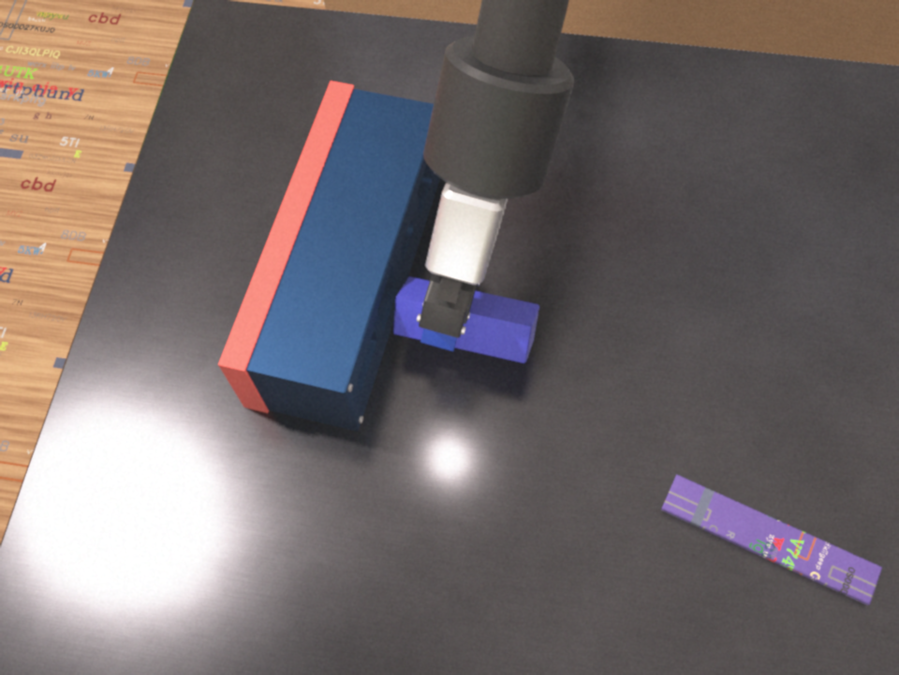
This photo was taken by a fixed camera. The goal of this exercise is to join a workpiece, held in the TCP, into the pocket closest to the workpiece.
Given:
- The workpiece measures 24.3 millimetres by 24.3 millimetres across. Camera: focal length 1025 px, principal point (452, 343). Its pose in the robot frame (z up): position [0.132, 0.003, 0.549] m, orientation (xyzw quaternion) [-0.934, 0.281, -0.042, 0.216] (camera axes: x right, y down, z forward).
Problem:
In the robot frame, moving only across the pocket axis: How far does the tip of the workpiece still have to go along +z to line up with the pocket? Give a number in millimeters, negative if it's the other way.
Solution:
1.7
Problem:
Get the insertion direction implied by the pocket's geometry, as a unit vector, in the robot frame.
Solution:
[-0.67, 0.74, 0.00]
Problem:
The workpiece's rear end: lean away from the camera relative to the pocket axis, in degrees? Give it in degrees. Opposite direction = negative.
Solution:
0
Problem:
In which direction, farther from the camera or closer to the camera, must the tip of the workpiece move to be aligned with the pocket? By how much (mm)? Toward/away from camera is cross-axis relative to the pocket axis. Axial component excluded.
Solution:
Hard to tell from this view: probably between 8.0 mm closer and 4.0 mm farther. A closer look or another angle would help.
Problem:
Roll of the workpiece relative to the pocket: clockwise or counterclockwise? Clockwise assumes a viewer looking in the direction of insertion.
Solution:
clockwise
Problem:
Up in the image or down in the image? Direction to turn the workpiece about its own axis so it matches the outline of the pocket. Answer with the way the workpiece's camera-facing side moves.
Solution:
down
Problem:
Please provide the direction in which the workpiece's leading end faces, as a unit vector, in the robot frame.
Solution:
[-0.67, 0.74, 0.00]
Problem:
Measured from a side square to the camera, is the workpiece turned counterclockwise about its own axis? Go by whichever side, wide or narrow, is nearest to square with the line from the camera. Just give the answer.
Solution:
yes
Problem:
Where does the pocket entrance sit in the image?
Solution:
(387, 299)
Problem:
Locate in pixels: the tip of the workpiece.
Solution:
(400, 304)
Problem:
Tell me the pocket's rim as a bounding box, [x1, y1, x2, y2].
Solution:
[377, 265, 397, 332]
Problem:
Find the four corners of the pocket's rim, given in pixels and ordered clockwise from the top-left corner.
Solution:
(392, 265), (397, 289), (383, 332), (377, 309)
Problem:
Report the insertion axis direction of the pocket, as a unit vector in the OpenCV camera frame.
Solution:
[-0.97, -0.22, 0.15]
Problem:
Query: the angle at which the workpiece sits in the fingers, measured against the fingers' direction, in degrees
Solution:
83°
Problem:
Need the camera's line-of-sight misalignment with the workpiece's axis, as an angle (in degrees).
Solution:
78°
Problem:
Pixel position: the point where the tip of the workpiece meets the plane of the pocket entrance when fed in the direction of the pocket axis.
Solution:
(387, 302)
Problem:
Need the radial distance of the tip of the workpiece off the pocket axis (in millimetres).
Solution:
1.9 mm
